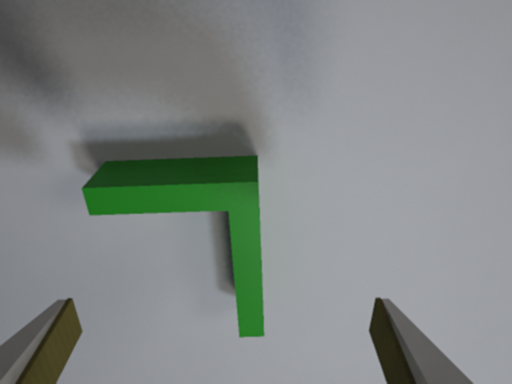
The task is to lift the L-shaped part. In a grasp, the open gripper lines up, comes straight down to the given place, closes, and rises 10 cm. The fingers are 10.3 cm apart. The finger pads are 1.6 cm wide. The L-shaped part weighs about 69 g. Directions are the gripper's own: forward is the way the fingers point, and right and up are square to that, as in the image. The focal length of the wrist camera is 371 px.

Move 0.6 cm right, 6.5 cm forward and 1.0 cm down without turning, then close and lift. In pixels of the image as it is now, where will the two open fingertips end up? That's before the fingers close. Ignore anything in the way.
[146, 232] and [344, 231]

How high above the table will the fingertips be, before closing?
2.2 cm

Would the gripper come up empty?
No
